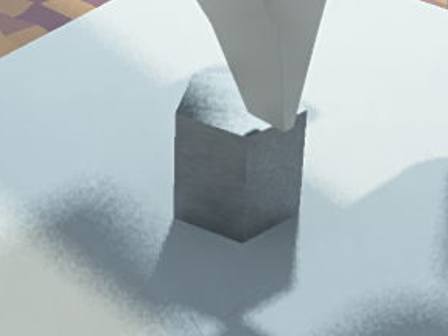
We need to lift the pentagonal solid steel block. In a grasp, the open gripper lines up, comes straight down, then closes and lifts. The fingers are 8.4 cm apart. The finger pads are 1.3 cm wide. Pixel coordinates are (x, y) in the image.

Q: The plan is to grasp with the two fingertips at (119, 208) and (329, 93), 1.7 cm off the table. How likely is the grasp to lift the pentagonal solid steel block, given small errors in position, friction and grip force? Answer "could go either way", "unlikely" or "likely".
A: likely
